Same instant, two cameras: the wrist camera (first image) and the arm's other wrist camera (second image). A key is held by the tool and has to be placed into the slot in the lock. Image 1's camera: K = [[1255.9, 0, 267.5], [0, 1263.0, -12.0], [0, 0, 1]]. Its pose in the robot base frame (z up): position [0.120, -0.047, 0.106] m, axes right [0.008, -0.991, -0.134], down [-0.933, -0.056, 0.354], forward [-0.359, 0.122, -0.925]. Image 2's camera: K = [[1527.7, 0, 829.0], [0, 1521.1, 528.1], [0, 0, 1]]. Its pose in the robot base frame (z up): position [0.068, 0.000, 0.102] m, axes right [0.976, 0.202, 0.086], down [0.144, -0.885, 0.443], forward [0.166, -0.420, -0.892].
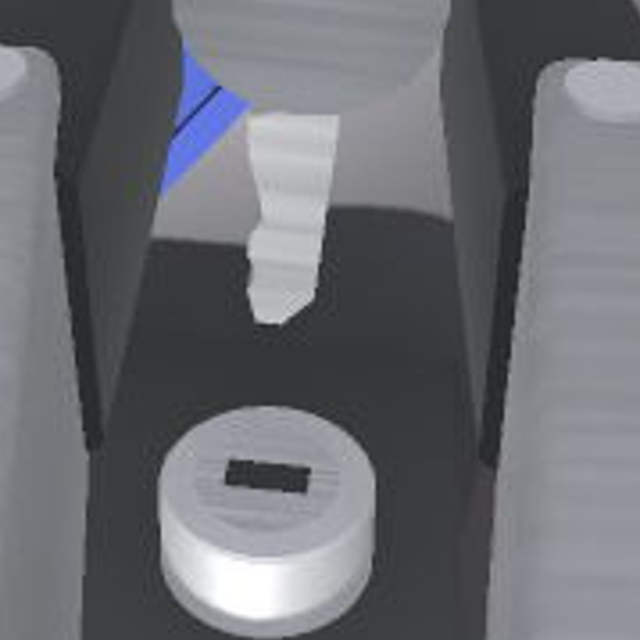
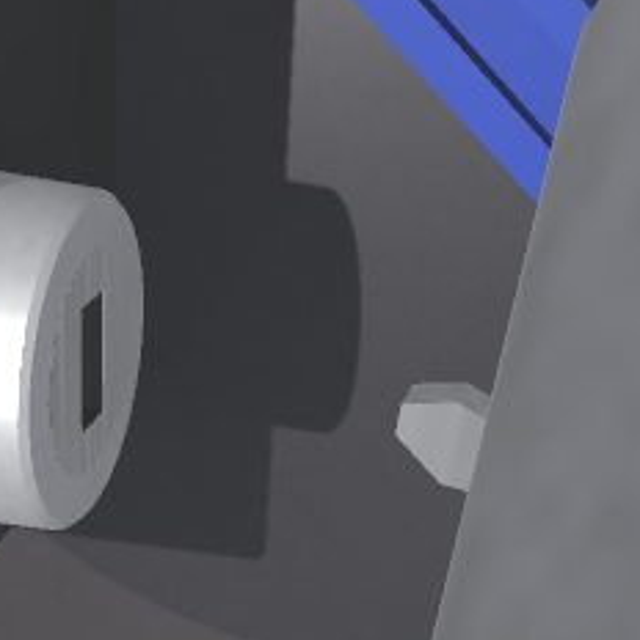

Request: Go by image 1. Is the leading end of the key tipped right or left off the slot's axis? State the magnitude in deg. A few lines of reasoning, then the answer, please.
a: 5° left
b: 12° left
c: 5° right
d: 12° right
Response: Leading end at [269, 312]
20 mm back along its center line: [295, 104]
If it were straight, that would be at [271, 92]
The difference has a component of 23.8 px right
At about 13.05 px/mm, that's 23.8 / 13.05 = 1.8 mm
Its back end leans asin(1.8 / 20) = 5° that way, so its leading end points left
Answer: a
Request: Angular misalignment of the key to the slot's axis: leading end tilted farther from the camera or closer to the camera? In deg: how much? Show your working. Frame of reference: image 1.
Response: Leading end at [269, 312]
20 mm back along its center line: [295, 104]
If it were straight, that would be at [271, 92]
The difference has a component of 9.4 px closer to the camera
At about 5.78 px/mm, that's 9.4 / 5.78 = 1.6 mm
Its back end leans asin(1.6 / 20) = 5° that way, so its leading end points farther from the camera
Answer: 5° farther
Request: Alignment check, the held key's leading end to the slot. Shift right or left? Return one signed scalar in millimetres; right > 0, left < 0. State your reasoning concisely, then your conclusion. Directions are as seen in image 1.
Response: Leading end at [269, 312], slot at [267, 476]
Gap along the axis ≈ 16.9 mm
Pushed straight in, it lands at [267, 475]
Its miss has a component of 0.4 px right
Scale that way ≈ 11.4 px/mm
Offset = 0.4 / 11.4 = 0.0 mm
Answer: 0.0
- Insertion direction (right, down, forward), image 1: [-0.01, 0.93, 0.36]
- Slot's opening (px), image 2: [91, 362]
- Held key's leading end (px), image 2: [404, 409]
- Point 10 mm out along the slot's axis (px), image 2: [278, 390]
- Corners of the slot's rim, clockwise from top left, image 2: [80, 308], [102, 289], [101, 411], [81, 434]
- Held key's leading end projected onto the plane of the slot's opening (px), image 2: [92, 361]
